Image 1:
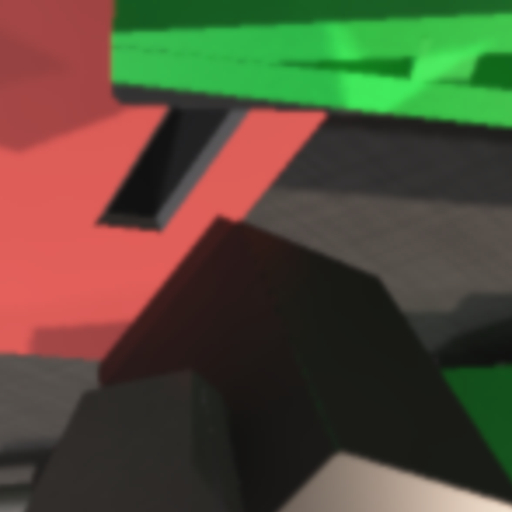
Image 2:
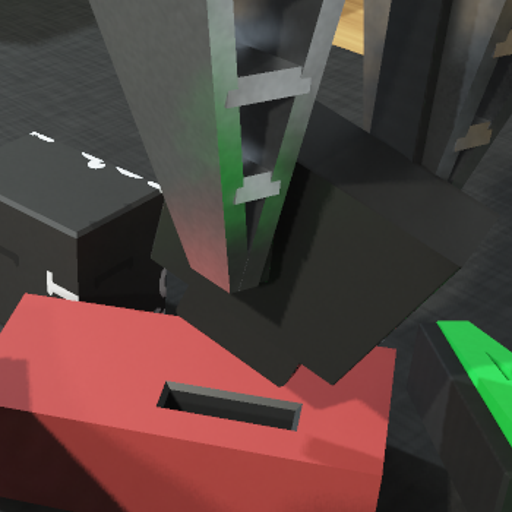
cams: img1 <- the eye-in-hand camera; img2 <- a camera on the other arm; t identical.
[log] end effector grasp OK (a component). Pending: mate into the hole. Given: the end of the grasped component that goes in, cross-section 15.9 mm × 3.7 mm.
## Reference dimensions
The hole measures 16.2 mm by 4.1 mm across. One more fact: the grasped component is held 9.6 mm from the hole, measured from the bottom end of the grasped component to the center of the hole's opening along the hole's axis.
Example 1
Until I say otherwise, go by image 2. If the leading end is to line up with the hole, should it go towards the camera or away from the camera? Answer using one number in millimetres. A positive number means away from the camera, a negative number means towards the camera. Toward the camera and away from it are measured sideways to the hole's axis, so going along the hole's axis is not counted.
0.0
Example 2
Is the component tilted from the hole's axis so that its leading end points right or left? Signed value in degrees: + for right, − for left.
-21
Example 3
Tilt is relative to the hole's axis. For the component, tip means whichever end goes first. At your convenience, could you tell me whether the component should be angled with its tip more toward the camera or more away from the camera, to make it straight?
Toward
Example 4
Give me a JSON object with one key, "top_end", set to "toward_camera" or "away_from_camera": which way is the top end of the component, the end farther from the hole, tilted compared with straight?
{"top_end": "toward_camera"}
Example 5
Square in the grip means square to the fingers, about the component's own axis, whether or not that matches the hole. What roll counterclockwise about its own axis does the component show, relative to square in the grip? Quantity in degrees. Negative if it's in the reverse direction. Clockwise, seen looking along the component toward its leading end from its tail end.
25
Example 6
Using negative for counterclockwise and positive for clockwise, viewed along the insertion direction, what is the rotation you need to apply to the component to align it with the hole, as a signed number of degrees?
-17°
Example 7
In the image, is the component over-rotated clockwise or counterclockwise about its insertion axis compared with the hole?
clockwise
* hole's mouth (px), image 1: (167, 171)
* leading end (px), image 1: (176, 299)
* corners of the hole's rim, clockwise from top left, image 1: (180, 105), (237, 113), (156, 227), (105, 221)
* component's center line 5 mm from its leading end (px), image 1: (190, 353)
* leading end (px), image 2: (233, 344)
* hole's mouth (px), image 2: (229, 405)
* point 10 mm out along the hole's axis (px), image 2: (233, 341)
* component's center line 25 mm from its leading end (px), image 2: (330, 181)
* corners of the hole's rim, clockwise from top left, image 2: (170, 384), (296, 406), (291, 426), (162, 404)
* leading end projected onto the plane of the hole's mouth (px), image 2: (229, 405)
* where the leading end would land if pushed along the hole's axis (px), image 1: (167, 171)
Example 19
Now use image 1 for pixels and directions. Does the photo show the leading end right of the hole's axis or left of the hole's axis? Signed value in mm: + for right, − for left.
0.0
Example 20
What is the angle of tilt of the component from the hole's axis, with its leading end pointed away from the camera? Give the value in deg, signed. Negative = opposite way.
20
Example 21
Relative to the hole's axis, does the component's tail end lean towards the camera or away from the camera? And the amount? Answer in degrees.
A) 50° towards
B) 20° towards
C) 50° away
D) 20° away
B
